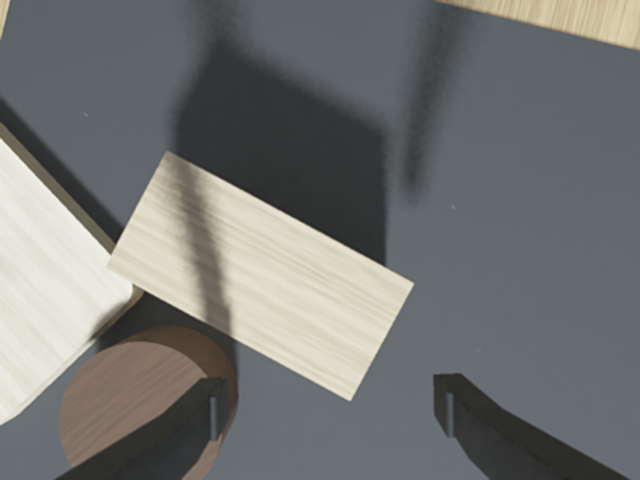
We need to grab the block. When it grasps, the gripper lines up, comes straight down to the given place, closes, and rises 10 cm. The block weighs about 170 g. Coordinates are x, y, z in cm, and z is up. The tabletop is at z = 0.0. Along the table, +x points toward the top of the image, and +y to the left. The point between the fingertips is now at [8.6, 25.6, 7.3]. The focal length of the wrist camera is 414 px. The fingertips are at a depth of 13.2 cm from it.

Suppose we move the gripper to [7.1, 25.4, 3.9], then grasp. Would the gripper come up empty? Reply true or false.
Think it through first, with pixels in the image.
Open fingertips: [254, 401] and [416, 399]
Their height above the table: 3.9 cm
Way in: clear.
Between the pads: nothing. They close 0.4 cm to the side of it.
Answer: true
